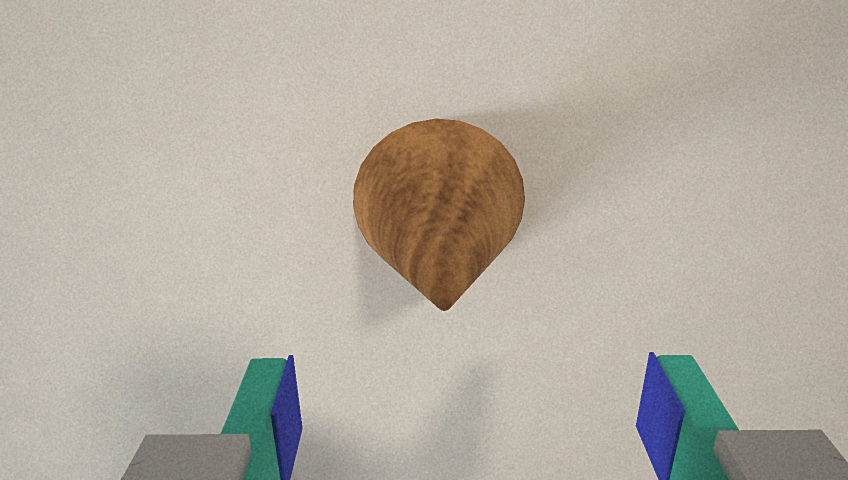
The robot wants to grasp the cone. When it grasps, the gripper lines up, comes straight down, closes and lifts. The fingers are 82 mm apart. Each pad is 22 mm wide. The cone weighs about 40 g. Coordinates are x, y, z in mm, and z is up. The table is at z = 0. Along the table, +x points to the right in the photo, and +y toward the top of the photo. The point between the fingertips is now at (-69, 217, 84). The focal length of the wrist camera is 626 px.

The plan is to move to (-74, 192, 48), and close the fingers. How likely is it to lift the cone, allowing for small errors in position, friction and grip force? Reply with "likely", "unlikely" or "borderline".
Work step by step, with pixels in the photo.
Open fingertips: (309, 375) and (575, 373)
Their height above the table: 48 mm
Way in: clear.
Between the pads: nothing. They close 16 mm to the side of it.
Answer: unlikely
